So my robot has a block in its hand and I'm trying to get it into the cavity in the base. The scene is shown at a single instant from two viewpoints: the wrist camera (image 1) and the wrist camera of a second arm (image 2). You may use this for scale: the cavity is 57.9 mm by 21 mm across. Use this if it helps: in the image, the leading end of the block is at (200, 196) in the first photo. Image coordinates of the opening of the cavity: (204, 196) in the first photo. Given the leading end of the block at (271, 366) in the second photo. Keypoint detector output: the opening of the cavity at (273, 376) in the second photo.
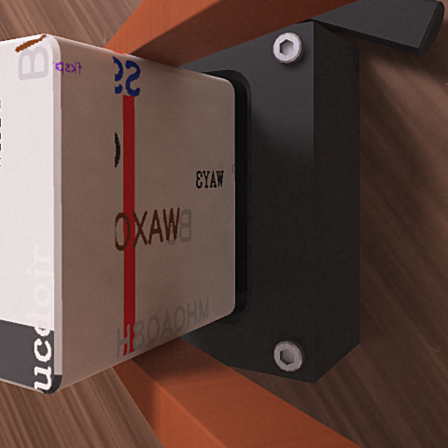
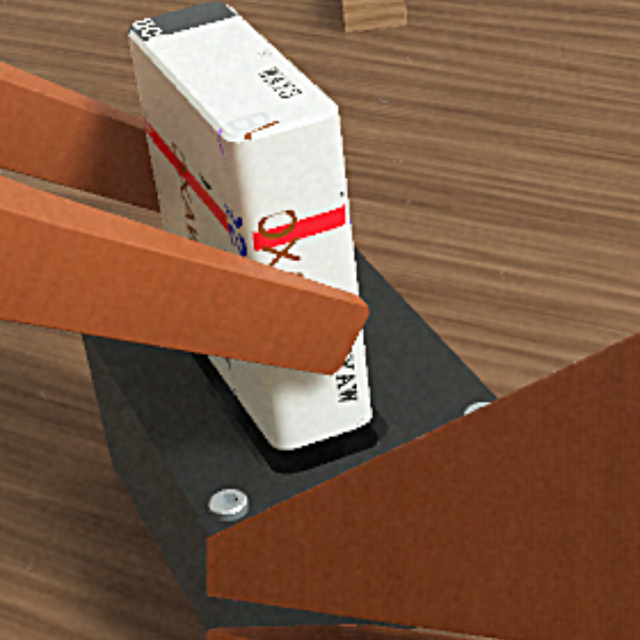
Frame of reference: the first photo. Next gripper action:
It's lined up and straight, so slide it straight in.
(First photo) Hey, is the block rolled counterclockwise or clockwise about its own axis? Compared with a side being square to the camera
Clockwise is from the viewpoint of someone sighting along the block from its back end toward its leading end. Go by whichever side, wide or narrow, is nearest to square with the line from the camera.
Clockwise
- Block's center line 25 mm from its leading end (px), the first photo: (141, 201)
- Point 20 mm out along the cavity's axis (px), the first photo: (161, 200)
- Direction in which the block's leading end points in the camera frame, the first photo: [0.58, -0.01, 0.81]
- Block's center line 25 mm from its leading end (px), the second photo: (254, 251)
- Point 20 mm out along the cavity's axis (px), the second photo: (259, 287)
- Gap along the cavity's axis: 2.5 mm
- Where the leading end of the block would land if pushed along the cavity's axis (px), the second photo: (273, 376)
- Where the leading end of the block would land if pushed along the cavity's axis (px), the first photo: (205, 196)
